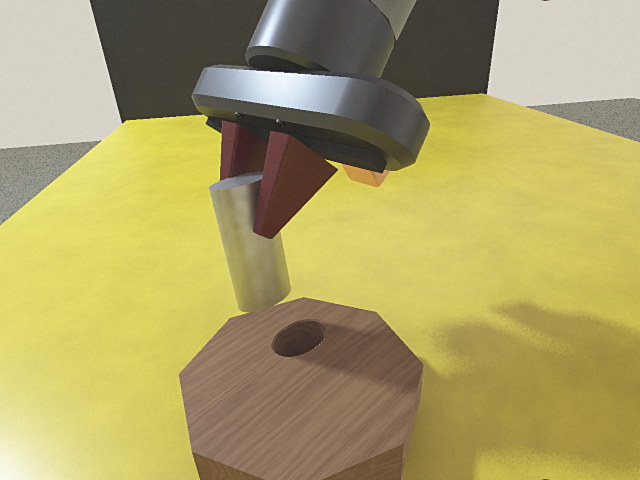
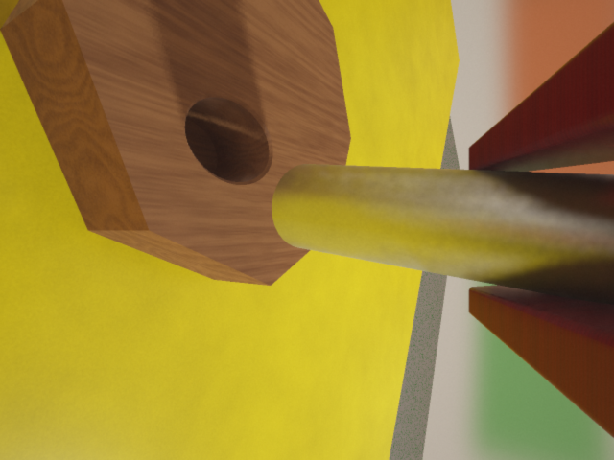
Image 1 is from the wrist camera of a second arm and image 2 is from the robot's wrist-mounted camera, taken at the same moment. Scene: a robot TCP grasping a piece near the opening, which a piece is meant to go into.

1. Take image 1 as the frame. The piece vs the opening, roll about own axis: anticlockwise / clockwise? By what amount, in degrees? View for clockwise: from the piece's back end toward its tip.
0 deg
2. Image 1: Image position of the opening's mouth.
(300, 336)
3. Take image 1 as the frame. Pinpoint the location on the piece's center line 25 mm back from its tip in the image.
(257, 259)
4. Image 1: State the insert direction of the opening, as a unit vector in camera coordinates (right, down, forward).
[0.05, 0.88, 0.47]
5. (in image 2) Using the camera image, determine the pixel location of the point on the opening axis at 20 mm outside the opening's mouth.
(288, 131)
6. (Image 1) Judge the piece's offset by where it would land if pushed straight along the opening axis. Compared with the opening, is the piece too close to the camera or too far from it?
Too far
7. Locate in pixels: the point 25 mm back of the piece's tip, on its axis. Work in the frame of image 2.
(393, 216)
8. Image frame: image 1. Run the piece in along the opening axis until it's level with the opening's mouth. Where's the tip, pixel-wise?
(269, 327)
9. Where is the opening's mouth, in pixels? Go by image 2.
(235, 140)
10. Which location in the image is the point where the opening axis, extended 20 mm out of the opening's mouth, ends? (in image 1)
(297, 309)
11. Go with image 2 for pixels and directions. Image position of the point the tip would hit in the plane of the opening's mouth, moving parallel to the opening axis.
(249, 209)
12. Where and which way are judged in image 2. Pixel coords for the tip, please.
(309, 206)
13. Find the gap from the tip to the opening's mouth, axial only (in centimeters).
2.26
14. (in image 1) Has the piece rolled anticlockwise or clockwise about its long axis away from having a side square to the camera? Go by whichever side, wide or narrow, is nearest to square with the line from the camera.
Anticlockwise
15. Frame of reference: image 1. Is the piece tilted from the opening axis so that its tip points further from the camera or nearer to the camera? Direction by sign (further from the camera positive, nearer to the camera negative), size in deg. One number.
-6
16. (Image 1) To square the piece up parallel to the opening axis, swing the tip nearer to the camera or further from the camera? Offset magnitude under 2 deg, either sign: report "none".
Further
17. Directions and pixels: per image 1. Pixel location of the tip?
(265, 297)
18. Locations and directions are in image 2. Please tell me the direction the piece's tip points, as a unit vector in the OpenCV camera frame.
[-0.84, -0.13, 0.53]
